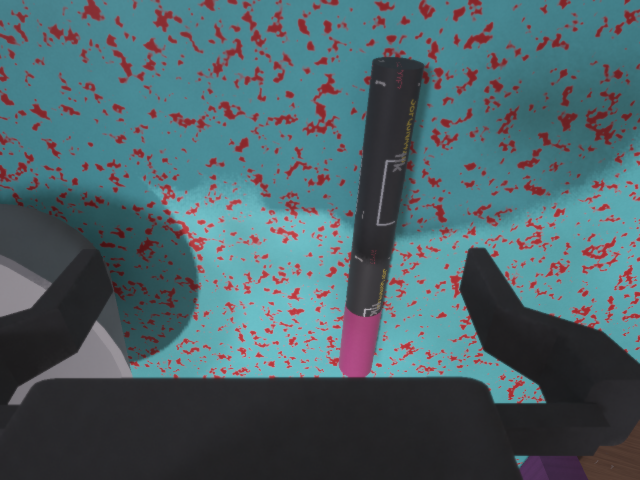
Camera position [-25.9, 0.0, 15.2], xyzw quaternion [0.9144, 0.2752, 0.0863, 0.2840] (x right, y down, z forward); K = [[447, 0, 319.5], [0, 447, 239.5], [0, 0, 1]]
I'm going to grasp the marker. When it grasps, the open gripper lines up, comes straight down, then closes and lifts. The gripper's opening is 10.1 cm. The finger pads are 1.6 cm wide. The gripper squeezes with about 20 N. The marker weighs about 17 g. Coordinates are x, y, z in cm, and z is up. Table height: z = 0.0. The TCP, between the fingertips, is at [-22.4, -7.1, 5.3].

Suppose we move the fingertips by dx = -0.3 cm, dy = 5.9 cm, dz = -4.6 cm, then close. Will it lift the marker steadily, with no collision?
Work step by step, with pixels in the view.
Open fingertips: [221, 46] and [552, 45]
Their height above the table: 0.7 cm
Way in: clear.
The fingers overlap it by 0.9 cm from their tips.
Width at the pads: 1.5 cm
Once gripped, the pads press on it head-on.
Weight: about 17 g
Center of mass: [371, 248], 7.0 cm horizontally from the middle of where it's gripped
The pads can hold that.
Answer: Yes.

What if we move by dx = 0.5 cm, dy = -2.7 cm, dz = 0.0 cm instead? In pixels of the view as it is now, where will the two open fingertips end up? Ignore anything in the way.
[94, 335] and [414, 334]
